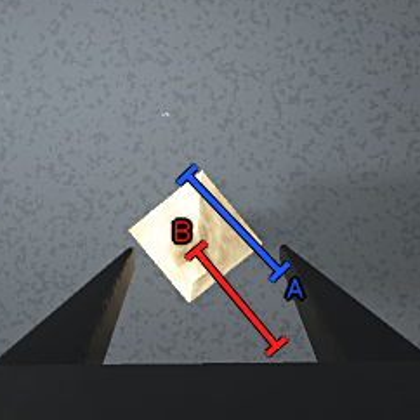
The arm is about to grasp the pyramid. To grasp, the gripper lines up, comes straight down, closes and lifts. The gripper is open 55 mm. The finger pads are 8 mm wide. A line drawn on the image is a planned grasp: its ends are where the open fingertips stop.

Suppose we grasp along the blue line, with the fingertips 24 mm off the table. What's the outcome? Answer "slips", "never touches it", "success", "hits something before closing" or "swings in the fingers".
never touches it
